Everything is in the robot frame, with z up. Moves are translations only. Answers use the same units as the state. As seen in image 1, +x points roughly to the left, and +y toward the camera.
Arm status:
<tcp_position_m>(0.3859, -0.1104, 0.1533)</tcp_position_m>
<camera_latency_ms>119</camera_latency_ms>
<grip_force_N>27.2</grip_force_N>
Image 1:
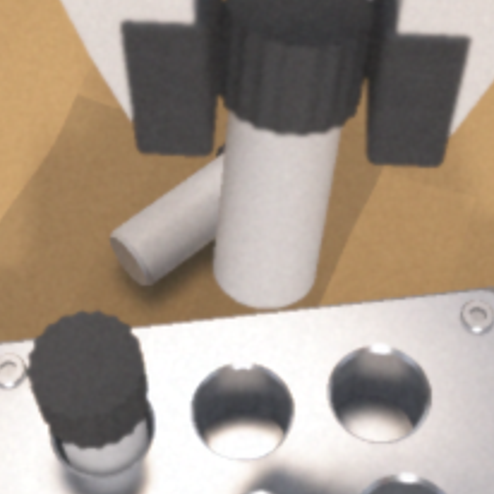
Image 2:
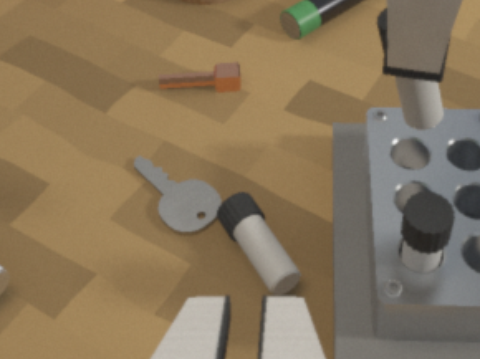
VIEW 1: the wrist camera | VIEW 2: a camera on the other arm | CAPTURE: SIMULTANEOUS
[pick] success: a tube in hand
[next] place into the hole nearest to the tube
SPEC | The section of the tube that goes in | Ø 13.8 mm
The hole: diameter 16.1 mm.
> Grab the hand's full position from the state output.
(0.3859, -0.1104, 0.1533)
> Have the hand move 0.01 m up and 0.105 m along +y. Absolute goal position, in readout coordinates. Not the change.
(0.3859, -0.0054, 0.1633)
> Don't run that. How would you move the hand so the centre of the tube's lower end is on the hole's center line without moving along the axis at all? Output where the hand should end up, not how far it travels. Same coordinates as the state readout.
(0.3892, -0.1092, 0.1533)
